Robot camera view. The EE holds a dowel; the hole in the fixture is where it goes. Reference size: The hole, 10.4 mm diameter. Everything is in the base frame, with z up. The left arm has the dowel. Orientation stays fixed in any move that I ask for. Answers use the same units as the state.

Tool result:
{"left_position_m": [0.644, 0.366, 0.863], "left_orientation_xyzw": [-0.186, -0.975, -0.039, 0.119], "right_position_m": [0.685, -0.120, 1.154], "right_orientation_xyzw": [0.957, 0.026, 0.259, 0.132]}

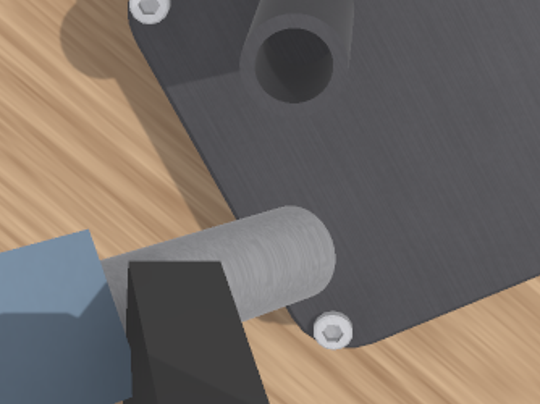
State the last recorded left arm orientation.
[-0.186, -0.975, -0.039, 0.119]
